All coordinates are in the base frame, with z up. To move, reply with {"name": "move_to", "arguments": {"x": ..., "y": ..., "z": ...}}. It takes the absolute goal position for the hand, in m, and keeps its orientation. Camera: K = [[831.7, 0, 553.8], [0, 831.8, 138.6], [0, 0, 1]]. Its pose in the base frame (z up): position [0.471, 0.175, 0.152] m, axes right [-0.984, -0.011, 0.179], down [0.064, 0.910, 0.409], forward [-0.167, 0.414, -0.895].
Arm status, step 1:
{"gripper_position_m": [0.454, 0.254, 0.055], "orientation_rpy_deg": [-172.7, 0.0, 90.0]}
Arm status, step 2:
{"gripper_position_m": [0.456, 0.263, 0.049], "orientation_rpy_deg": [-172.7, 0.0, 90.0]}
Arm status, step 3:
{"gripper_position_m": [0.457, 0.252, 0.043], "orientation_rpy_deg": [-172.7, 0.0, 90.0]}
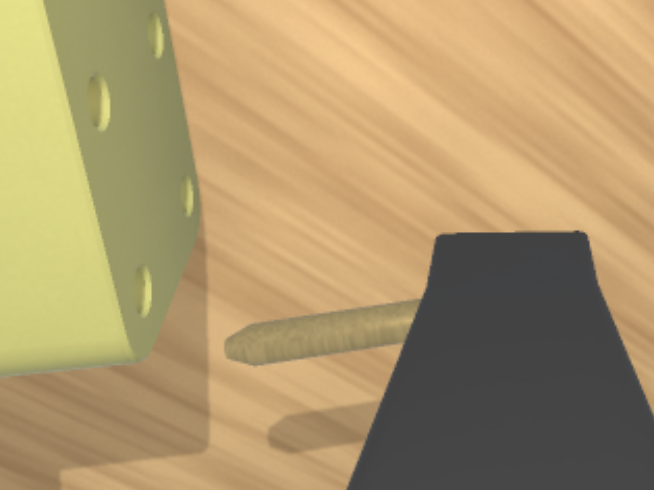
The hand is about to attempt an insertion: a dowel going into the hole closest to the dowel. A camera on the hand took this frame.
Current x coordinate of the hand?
0.457

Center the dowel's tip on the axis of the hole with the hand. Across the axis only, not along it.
{"name": "move_to", "arguments": {"x": 0.457, "y": 0.244, "z": 0.037}}

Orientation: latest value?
[-172.7, 0.0, 90.0]
